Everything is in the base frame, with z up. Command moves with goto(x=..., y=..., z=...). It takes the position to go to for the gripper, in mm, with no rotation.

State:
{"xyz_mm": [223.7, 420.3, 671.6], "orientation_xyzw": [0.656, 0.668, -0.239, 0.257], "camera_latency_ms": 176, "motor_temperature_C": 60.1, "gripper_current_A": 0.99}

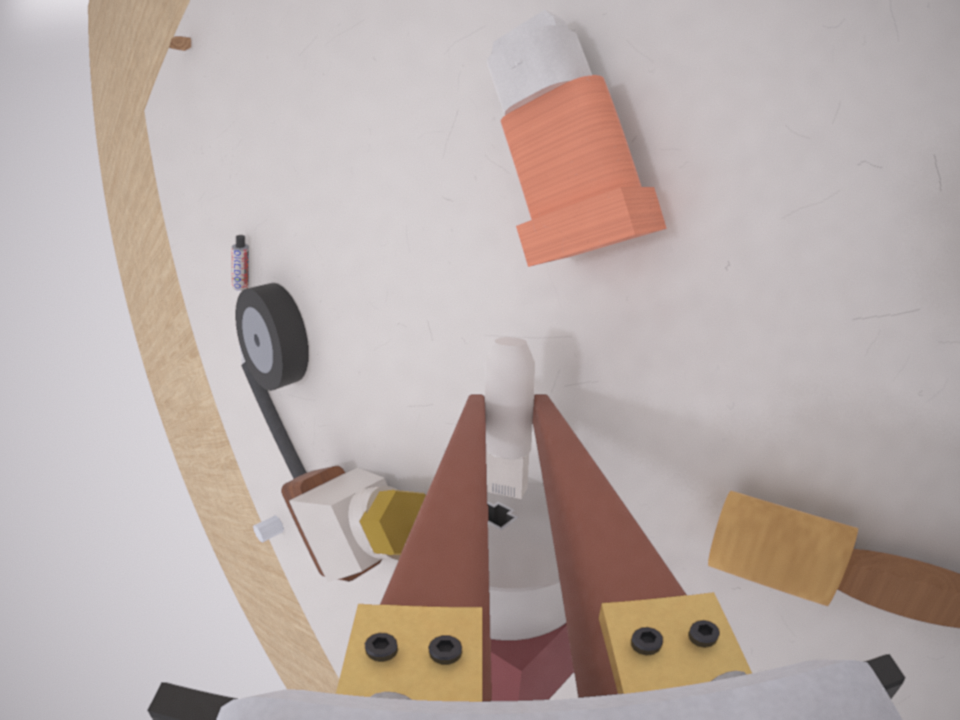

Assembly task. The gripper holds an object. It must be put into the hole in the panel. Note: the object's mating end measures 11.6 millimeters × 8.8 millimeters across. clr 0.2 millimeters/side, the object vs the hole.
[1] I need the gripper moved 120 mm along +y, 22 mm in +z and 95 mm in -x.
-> goto(x=128.7, y=540.3, z=693.6)

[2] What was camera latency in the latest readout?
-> 176 ms
